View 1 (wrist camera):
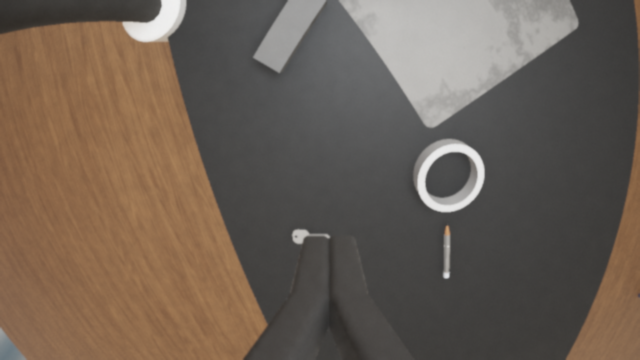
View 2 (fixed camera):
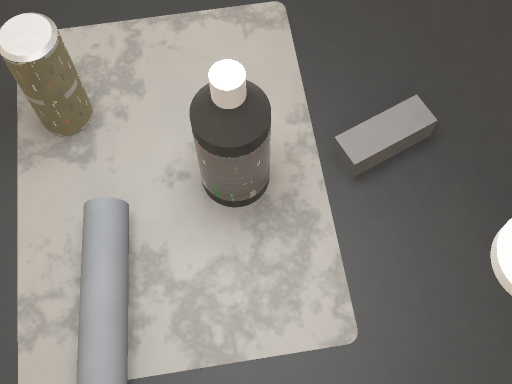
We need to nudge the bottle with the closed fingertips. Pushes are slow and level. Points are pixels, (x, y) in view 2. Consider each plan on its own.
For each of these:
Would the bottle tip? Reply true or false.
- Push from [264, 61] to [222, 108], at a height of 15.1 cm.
true
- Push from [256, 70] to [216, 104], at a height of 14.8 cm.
true
